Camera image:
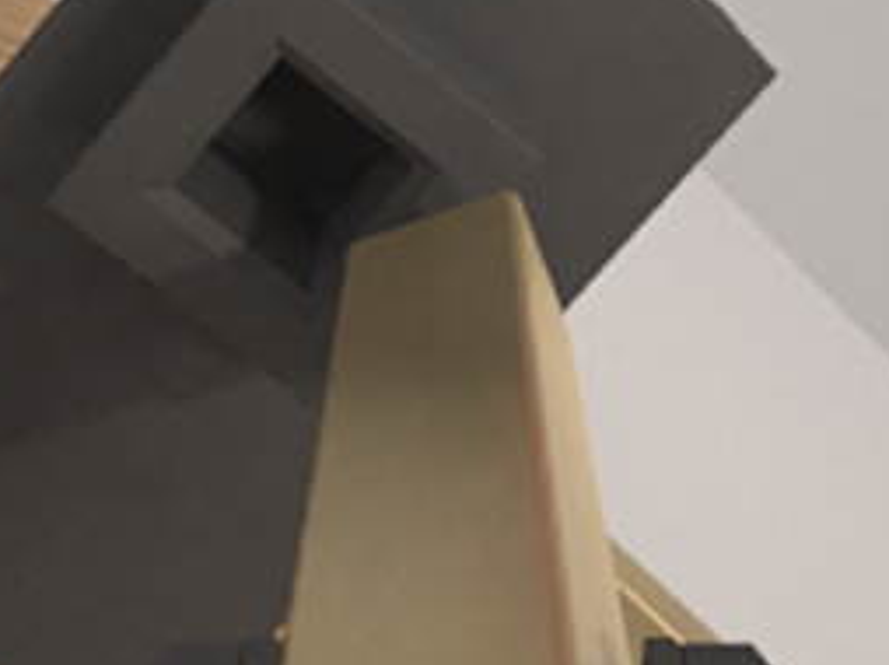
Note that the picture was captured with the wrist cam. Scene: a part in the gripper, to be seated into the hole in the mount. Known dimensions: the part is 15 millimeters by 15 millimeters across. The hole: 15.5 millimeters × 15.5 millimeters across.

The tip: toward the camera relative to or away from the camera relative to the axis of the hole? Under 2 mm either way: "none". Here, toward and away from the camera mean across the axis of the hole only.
Away
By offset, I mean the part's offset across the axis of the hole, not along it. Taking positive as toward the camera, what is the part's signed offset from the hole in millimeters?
-5 mm
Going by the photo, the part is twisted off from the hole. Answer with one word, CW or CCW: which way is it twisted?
CW
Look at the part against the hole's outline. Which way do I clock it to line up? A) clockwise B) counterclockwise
B
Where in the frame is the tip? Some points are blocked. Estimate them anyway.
(460, 296)
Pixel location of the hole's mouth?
(292, 181)
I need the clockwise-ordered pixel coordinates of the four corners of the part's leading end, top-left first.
(345, 246), (514, 187), (573, 345), (407, 401)
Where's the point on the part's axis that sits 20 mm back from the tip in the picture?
(462, 412)
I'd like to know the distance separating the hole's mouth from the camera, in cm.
13.1 cm
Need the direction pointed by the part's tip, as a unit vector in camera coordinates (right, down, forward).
[-0.01, -0.20, 0.98]
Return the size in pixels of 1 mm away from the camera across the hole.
10.9
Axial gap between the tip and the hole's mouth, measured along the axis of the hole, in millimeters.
7 mm
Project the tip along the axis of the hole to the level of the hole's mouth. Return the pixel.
(460, 266)
